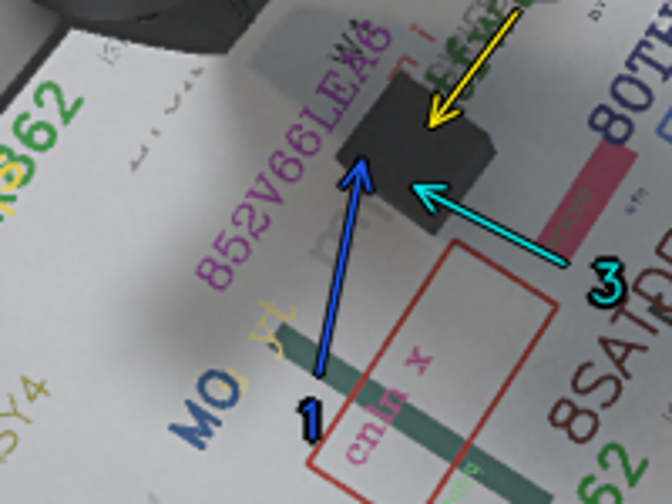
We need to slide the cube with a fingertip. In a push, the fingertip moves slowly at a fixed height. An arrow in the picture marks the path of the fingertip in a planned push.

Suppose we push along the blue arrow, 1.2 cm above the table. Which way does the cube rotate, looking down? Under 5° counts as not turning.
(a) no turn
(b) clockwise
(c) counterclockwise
b
